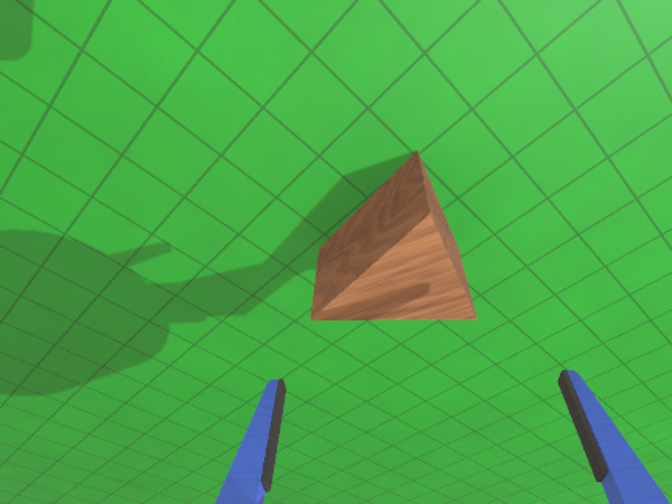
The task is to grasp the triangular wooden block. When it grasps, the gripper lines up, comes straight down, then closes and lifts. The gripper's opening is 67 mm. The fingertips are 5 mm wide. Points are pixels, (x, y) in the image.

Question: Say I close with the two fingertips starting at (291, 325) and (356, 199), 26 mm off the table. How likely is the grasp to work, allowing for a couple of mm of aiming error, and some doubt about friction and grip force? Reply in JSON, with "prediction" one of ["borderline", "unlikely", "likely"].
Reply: {"prediction": "borderline"}
